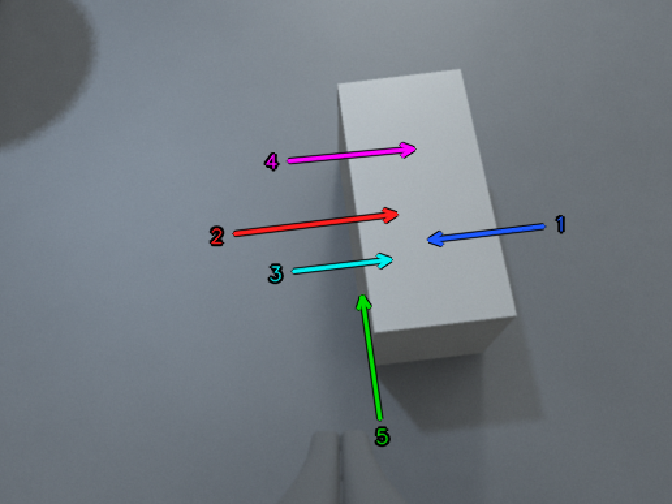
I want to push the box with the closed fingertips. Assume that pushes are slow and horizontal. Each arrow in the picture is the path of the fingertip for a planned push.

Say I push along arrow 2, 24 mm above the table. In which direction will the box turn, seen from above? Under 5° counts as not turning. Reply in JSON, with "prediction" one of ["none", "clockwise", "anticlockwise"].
{"prediction": "none"}
